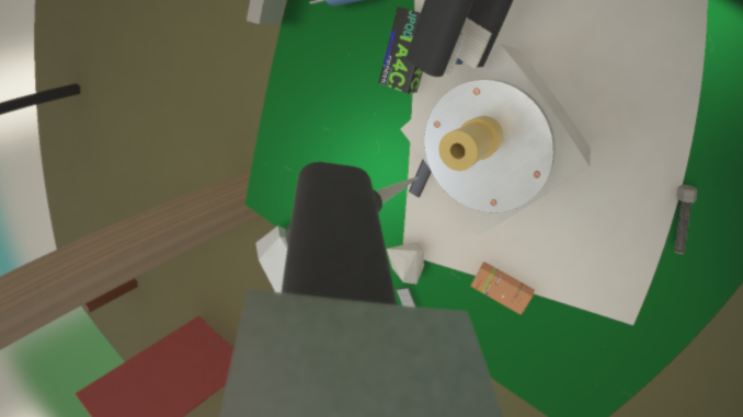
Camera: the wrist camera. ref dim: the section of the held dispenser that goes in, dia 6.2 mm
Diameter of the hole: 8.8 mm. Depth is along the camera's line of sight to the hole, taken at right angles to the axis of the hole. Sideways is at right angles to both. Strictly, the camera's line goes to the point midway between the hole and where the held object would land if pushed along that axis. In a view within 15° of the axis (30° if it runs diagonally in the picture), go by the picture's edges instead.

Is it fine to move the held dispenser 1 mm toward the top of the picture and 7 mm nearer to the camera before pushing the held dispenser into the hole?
Yes. It's already straight, so go ahead.
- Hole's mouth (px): (457, 151)
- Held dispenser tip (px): (416, 177)
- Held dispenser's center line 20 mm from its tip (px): (395, 188)
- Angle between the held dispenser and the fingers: 38°
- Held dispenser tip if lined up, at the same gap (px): (426, 169)
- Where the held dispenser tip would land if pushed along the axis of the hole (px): (449, 158)
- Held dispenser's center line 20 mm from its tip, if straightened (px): (397, 189)
